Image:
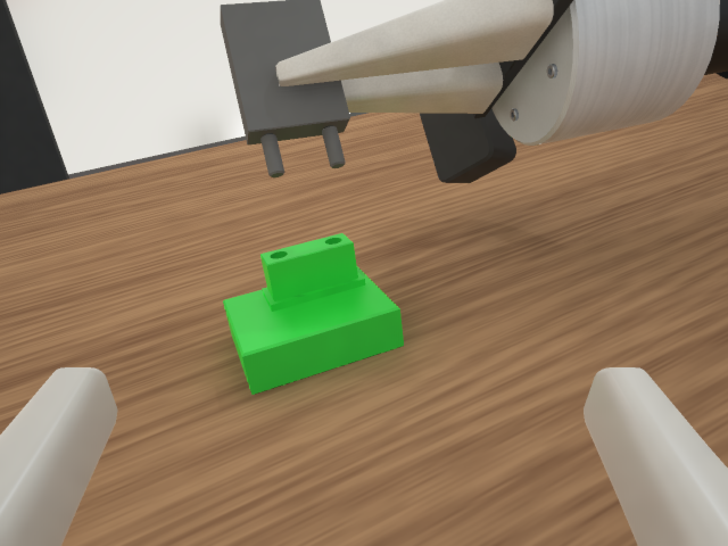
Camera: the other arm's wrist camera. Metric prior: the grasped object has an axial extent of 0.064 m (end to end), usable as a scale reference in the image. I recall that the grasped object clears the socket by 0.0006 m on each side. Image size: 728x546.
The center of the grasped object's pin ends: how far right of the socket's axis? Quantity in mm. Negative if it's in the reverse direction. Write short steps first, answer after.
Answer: Bottom at (308, 170), socket at (306, 247)
Gap along the axis ≈ 31.8 mm
Pushed straight in, it lands at (321, 252)
Its miss has a component of 14.4 px right
Scale that way ≈ 2.6 px/mm
Offset = 14.4 / 2.6 = 5.5 mm
Answer: 5.5
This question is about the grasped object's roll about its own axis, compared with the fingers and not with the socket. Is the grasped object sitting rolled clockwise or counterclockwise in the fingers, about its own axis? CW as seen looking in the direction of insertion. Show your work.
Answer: Across its bottom, its midline runs from (269, 176) to (345, 165)
Square in the fingers, that would run from (269, 178) to (346, 163)
So it's rolled about 7° counterclockwise
Answer: counterclockwise
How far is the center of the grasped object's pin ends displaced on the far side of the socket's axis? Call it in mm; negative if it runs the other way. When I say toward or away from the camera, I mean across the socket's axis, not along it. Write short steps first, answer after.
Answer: Bottom at (308, 170), socket at (306, 247)
Gap along the axis ≈ 31.8 mm
Pushed straight in, it lands at (321, 252)
Its miss has a component of 6.8 px towards the camera
Scale that way ≈ 0.99 px/mm
Offset = 6.8 / 0.99 = 6.9 mm
Answer: -6.9
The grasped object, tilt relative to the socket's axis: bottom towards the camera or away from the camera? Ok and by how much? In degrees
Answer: towards, 34°
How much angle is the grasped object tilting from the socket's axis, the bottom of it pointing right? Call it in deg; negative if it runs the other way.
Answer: 3
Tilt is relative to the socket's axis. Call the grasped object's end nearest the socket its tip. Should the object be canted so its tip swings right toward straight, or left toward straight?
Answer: Left
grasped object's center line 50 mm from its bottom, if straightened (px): (282, 17)
